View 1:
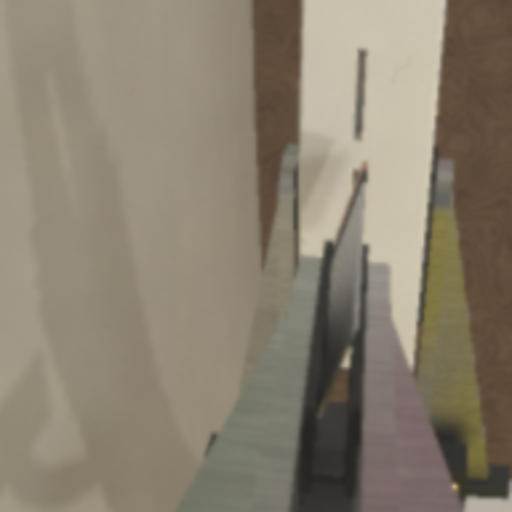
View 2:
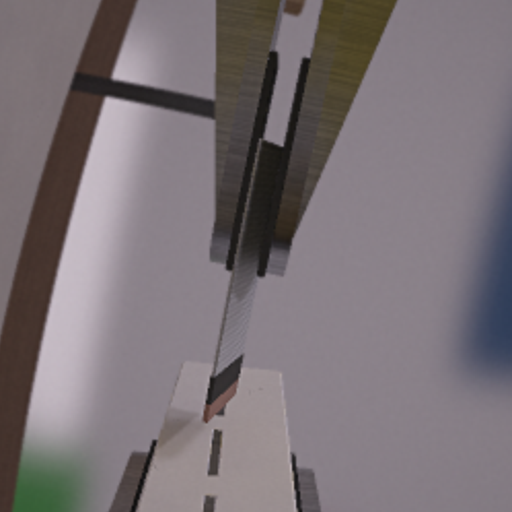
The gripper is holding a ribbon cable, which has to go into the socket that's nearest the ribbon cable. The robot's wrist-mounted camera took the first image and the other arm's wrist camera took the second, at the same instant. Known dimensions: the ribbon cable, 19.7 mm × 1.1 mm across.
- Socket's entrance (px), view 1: (353, 210)
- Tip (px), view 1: (351, 200)
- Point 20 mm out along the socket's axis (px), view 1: (341, 260)
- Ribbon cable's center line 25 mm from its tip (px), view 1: (345, 264)
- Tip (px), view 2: (220, 407)
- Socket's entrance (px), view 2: (215, 450)
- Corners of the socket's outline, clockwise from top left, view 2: (213, 428), (222, 429), (217, 475), (207, 474)
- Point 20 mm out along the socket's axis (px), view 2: (223, 361)
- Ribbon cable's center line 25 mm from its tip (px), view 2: (241, 295)
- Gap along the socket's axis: 7.1 mm
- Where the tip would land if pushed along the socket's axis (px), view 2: (217, 436)
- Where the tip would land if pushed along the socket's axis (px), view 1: (355, 185)
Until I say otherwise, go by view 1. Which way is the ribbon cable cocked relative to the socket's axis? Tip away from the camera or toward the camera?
Away
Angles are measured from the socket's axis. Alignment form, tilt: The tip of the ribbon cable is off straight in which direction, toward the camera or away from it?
The tip is off straight by 3° away from the camera.
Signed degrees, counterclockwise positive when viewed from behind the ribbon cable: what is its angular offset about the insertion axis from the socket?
-16
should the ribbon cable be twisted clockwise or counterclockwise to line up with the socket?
counterclockwise
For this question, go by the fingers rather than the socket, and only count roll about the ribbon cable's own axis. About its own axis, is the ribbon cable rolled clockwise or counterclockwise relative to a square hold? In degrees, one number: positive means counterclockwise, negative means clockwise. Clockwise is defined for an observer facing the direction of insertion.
-13
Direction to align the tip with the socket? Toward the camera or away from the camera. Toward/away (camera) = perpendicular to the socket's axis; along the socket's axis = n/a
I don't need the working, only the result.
Away
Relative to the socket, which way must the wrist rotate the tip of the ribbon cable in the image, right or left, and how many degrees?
Right, 5 degrees
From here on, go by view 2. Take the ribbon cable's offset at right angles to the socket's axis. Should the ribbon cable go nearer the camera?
Yes
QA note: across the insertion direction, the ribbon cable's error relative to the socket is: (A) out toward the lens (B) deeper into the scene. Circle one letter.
B
